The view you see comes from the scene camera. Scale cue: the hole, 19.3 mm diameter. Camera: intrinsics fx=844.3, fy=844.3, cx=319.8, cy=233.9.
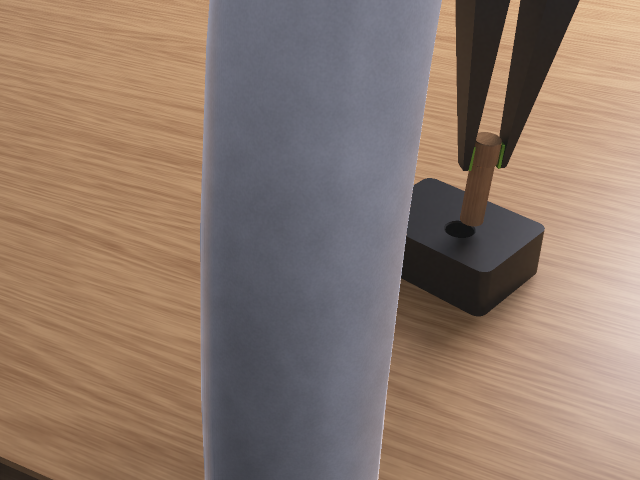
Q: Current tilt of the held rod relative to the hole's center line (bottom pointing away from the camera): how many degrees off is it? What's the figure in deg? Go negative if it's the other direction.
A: 2
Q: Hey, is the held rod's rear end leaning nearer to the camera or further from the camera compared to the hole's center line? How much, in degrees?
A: Nearer, 2 degrees
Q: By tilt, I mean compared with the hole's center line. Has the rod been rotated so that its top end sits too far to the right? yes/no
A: yes
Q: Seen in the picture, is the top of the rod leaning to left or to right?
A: right
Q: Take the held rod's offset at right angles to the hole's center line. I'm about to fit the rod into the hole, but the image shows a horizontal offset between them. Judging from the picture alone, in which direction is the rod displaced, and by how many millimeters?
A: Right, 7.0 mm.
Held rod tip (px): (471, 219)
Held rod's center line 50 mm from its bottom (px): (484, 154)
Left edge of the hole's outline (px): (445, 227)
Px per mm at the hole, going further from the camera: 0.8
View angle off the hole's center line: 57 degrees
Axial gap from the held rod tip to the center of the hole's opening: 0.0085 m
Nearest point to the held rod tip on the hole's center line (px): (461, 218)
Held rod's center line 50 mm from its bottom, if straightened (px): (479, 153)
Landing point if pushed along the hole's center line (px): (470, 230)
